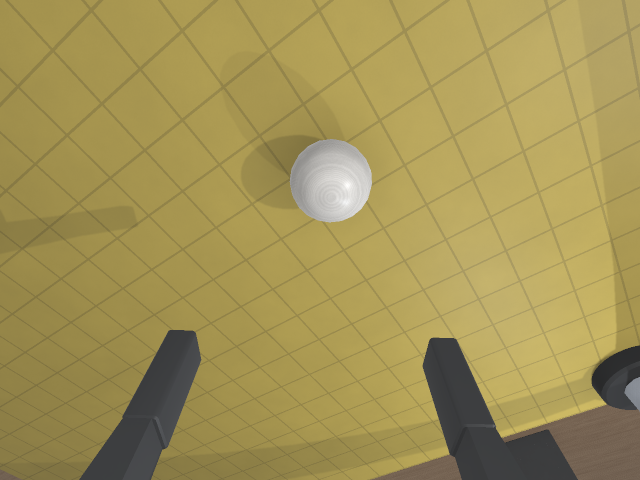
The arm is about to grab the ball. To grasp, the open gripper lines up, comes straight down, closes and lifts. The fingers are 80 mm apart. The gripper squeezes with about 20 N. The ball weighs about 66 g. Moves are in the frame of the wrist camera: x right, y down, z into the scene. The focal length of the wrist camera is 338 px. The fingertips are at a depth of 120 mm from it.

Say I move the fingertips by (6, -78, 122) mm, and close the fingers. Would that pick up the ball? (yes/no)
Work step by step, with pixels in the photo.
Open fingertips: (268, 183) and (380, 187)
Their height above the table: 37 mm
Way in: clear.
The fingers overlap it by 23 mm from their tips.
Width at the pads: 56 mm
Once gripped, the pads press on it about 10° from head-on.
Weight: about 66 g
Center of mass: (330, 181), 1 mm horizontally from the middle of where it's gripped
The pads can hold that.
Answer: yes
